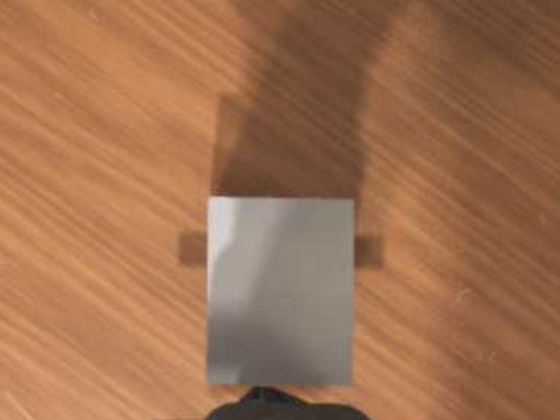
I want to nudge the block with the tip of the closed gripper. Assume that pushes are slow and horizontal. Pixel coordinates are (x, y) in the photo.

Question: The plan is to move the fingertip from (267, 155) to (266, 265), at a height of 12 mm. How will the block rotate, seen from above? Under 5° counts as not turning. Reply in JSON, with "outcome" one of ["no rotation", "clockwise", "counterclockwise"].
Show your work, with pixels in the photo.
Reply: In the photo, it goes mostly down.
The center of mass is at (270, 287). Projected to the push's height, it's at (265, 285).
The push's line passes through the center of mass.
Pushing down, through the center of mass, slides it with almost no turn.
Answer: {"outcome": "no rotation"}
